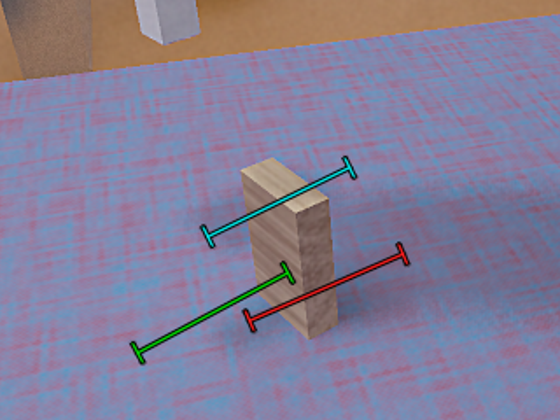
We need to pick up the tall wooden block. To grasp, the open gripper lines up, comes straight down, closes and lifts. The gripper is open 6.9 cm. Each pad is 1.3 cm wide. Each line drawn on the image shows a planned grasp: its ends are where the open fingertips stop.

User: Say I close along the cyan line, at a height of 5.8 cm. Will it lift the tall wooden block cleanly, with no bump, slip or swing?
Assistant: Yes.
